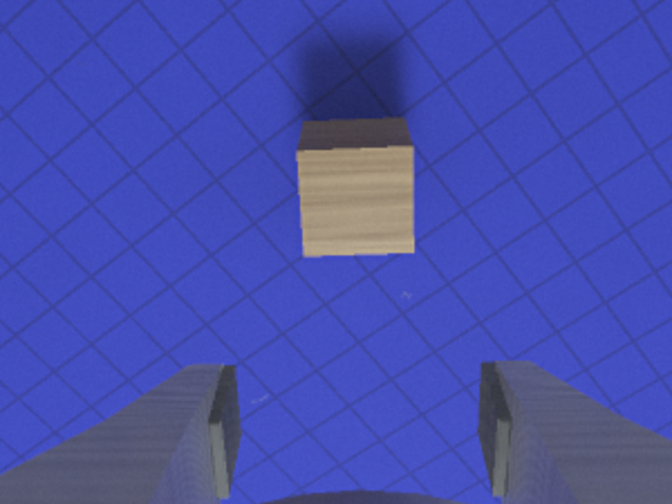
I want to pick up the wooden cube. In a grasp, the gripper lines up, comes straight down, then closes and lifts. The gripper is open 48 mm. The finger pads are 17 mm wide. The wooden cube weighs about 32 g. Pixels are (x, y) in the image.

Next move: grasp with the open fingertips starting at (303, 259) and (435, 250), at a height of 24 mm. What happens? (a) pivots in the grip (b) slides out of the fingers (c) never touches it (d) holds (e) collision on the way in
d
